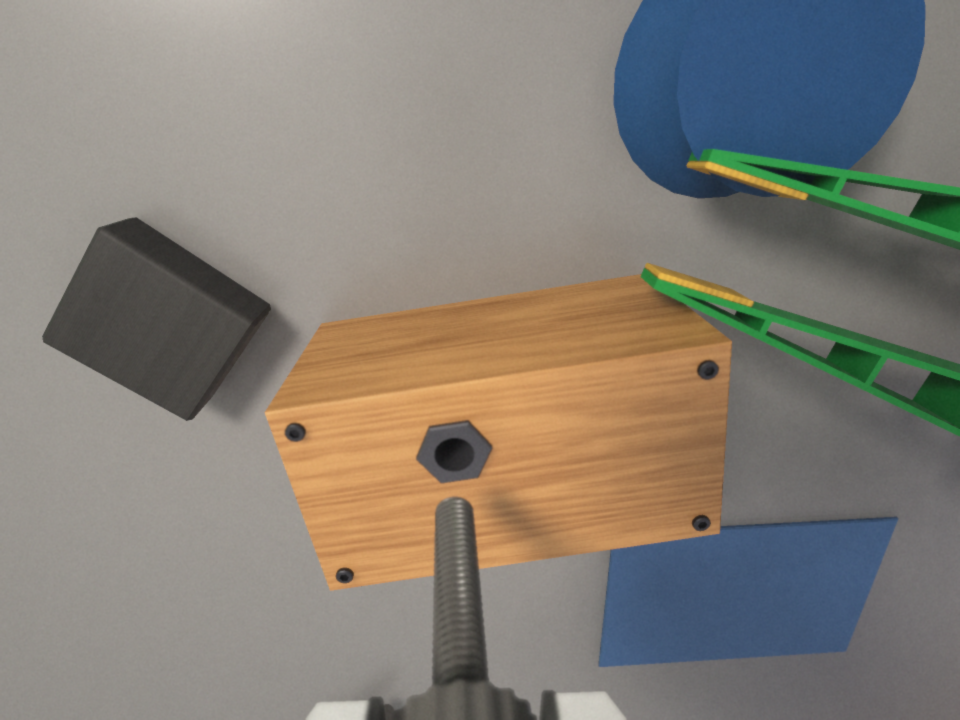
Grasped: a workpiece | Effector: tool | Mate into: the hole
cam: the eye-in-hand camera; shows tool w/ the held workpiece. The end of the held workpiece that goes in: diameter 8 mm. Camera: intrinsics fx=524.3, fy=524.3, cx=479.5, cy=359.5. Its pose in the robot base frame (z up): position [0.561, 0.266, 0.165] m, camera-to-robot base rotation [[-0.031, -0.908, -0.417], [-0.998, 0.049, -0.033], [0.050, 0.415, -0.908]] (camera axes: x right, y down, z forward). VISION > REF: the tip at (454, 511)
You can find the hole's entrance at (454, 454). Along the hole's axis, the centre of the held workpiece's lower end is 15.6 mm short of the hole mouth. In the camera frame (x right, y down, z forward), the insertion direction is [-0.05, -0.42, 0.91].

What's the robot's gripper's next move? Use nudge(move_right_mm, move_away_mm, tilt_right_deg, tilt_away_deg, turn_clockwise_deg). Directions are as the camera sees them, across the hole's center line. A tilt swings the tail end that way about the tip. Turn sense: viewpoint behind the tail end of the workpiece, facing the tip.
nudge(0.1, -2.8, -1, 2, 0)
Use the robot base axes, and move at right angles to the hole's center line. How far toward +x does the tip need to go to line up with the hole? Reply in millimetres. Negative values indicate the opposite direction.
+3
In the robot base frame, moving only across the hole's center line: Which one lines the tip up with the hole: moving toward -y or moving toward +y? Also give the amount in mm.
0 mm
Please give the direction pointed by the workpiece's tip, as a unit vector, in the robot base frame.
[-0.03, 0.02, -1.00]
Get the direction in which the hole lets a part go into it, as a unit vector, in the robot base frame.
[0.00, 0.00, -1.00]
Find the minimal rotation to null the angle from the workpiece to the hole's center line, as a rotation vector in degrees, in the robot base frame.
[-1, -2, 0]
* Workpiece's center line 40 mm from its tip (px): (461, 708)
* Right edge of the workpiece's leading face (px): (473, 510)
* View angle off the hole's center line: 35 degrees
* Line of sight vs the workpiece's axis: 39 degrees
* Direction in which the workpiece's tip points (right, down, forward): [-0.07, -0.38, 0.92]
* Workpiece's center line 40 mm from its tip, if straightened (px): (456, 715)
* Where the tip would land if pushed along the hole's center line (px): (453, 465)
